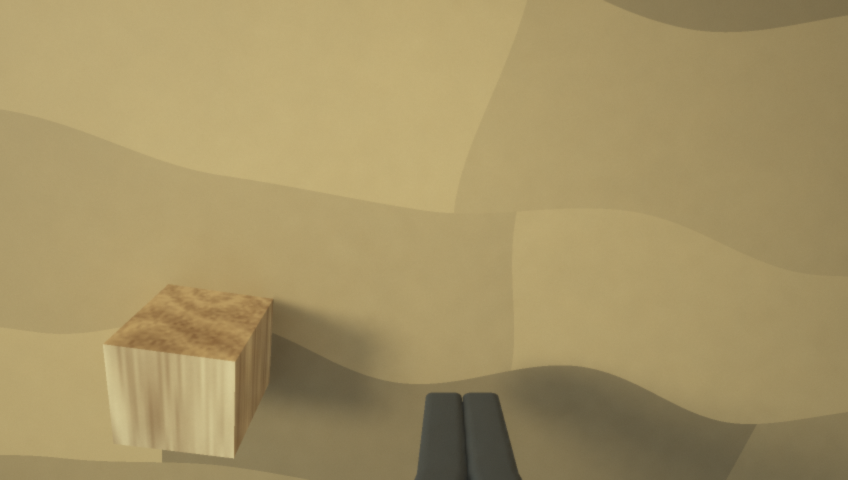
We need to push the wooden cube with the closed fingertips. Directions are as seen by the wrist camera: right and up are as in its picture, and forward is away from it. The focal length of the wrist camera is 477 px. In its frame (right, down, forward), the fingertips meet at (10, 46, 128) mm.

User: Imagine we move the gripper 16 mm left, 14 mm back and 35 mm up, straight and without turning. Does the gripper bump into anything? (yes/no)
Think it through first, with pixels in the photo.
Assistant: Path of the gripper's tip: (461, 411) to (396, 287)
Height above the table: 23 mm to 23 mm
Nothing is in the way.
Answer: no

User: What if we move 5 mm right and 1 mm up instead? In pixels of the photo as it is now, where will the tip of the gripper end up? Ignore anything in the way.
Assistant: (481, 409)

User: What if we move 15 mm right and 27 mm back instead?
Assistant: (539, 456)
